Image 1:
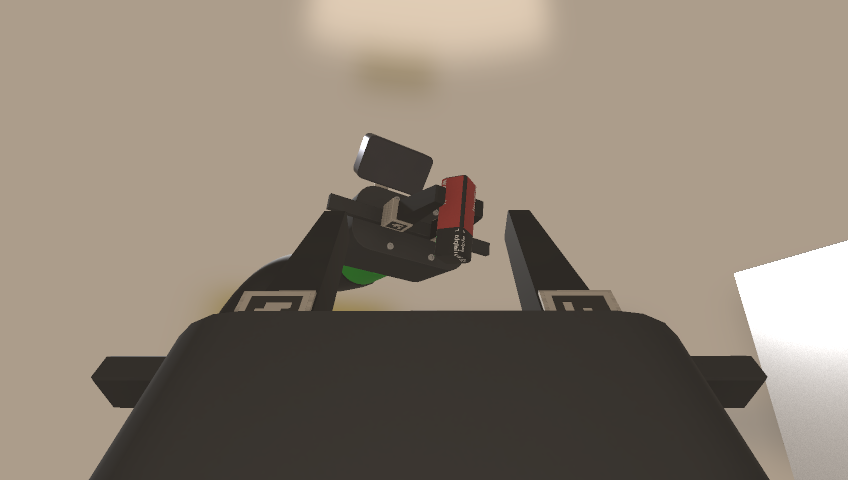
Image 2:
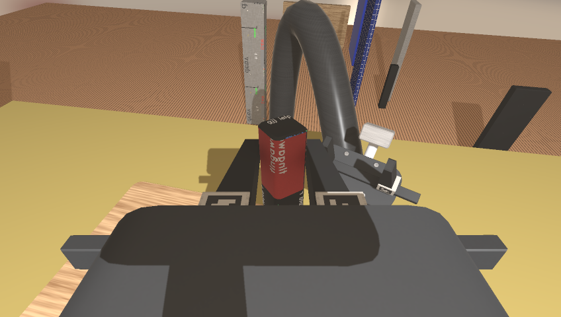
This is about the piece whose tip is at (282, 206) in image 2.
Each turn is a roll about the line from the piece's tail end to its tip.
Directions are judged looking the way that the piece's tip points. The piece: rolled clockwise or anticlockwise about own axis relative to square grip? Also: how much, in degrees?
32° anticlockwise
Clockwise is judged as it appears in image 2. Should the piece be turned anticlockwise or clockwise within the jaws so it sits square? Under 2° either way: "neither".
Clockwise
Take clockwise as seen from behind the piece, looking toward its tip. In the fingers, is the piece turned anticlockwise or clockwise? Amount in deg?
32° anticlockwise
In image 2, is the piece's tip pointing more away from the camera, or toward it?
Away
